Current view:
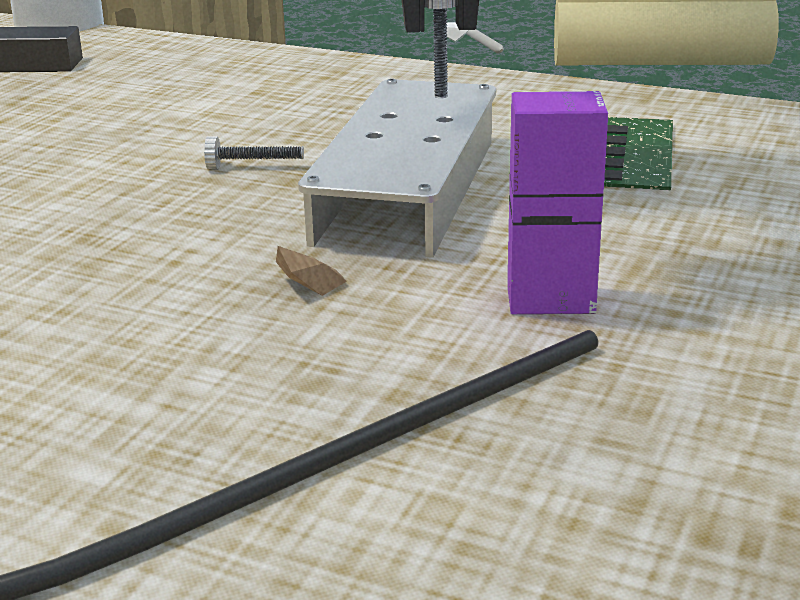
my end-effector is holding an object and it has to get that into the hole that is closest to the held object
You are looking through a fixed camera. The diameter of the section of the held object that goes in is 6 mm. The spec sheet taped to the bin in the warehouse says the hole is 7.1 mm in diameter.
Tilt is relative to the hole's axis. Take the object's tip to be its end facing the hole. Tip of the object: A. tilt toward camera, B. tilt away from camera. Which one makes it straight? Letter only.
B

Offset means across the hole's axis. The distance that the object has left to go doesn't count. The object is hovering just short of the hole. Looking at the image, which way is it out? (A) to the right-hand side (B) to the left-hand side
B
